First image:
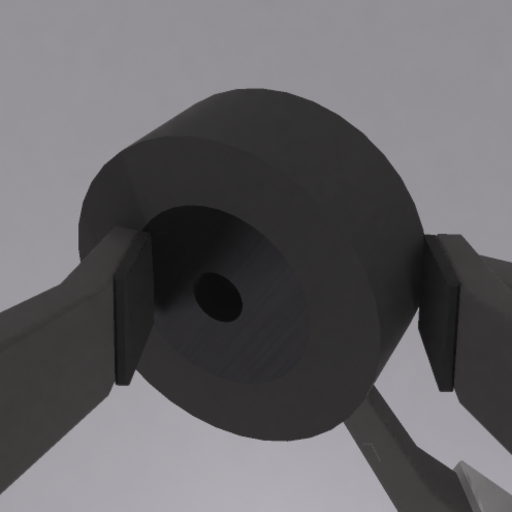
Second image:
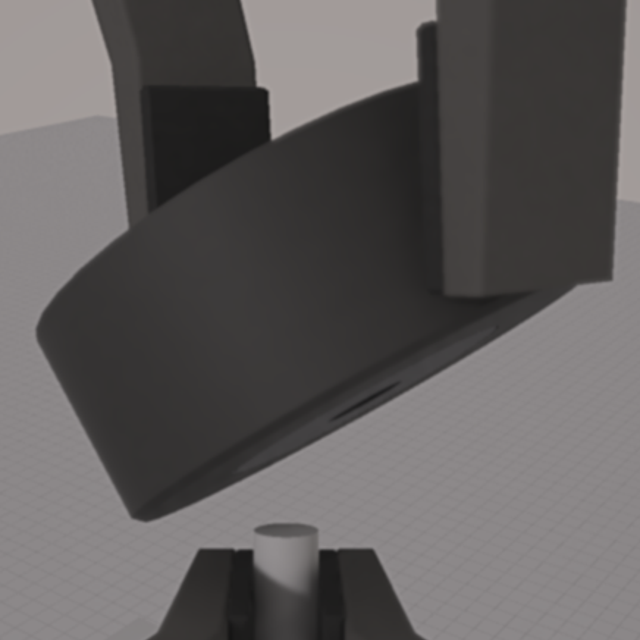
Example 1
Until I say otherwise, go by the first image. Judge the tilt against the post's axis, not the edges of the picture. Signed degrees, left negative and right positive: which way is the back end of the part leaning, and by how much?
-27°
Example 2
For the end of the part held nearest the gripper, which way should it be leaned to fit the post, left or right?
right
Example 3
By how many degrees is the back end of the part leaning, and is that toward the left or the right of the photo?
27°, toward the left.
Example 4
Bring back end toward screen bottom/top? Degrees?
Toward screen top, 15°
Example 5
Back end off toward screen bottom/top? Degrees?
Toward screen bottom, 15°
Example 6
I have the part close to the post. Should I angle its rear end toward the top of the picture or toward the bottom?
Top
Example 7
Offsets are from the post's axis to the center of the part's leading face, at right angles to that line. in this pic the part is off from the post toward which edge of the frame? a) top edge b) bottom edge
a
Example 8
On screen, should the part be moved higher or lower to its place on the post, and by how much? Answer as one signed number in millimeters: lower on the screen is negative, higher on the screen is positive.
-4 mm
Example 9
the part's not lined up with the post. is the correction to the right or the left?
to the left
